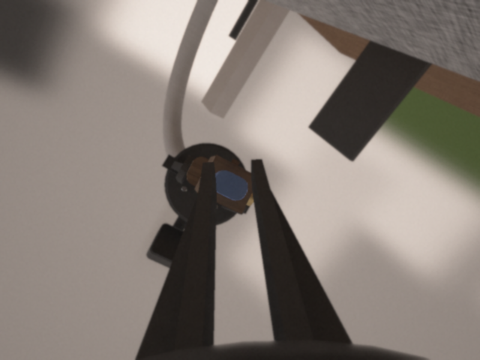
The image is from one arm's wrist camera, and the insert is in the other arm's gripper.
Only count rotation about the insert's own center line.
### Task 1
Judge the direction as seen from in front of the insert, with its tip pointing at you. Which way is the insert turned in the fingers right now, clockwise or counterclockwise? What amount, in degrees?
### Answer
4° counterclockwise
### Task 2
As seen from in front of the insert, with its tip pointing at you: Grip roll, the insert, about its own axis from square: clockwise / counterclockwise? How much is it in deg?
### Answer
4° counterclockwise
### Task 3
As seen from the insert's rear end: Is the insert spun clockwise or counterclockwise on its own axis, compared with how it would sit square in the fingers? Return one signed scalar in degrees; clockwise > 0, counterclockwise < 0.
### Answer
4
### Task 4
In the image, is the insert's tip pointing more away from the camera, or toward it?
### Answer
Toward
